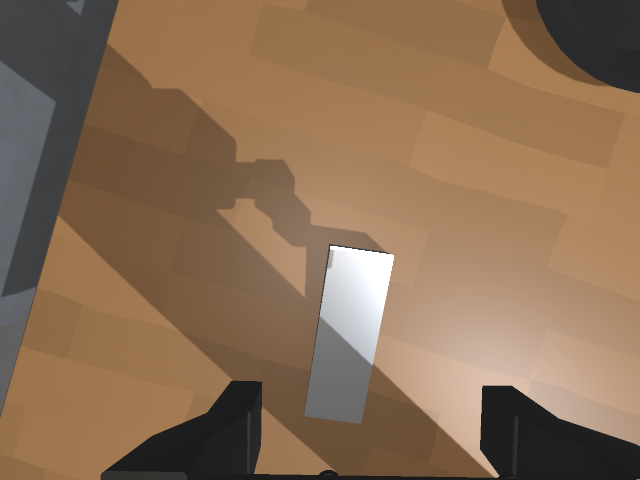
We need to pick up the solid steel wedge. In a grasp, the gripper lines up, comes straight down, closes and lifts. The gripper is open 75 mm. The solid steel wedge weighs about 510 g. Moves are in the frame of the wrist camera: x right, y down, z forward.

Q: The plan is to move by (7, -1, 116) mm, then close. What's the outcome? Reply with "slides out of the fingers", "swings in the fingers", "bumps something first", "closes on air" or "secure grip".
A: secure grip

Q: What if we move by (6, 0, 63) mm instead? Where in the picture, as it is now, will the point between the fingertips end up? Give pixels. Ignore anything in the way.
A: (366, 358)

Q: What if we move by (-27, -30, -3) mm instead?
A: (292, 329)

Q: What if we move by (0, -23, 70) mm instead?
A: (353, 310)

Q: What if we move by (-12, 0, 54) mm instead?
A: (332, 363)
